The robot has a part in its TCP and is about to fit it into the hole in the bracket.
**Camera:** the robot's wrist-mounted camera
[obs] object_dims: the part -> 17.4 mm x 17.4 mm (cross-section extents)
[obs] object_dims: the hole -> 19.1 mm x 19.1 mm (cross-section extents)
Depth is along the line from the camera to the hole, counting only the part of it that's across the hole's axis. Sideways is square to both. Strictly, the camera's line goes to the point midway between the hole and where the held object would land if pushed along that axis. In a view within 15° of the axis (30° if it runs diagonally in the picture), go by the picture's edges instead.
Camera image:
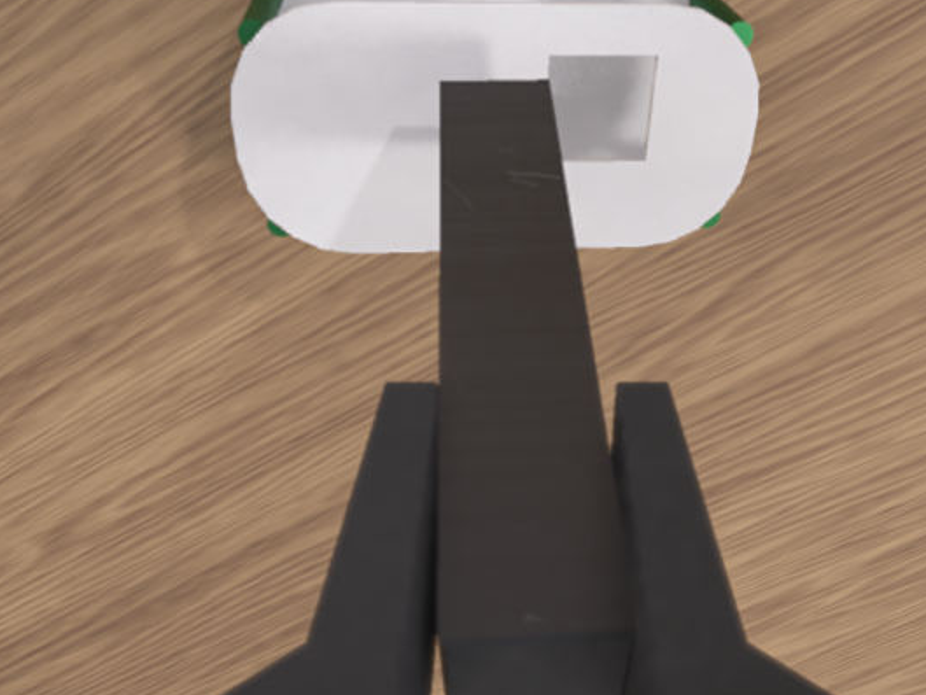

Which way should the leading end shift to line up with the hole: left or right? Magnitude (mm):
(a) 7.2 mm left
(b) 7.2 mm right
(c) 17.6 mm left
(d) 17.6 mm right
d

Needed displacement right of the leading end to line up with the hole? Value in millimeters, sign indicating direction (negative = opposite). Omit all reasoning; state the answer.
17.6

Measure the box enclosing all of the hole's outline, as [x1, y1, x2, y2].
[543, 55, 658, 162]

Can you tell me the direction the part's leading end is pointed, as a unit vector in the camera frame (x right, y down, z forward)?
[-0.06, -0.74, 0.67]

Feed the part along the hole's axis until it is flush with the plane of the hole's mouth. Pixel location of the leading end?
[489, 104]

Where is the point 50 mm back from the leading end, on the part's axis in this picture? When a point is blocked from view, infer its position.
[510, 333]

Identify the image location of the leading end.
[495, 127]

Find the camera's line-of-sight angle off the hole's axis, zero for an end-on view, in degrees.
23°

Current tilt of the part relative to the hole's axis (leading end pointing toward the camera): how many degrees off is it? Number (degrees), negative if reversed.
8

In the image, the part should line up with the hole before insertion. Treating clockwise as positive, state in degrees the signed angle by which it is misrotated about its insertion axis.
-2°

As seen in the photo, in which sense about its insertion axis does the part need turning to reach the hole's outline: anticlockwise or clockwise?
clockwise

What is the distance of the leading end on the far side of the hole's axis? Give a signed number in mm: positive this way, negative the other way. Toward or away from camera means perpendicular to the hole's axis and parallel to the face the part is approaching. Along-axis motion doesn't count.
-8.6

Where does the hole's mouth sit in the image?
[599, 110]
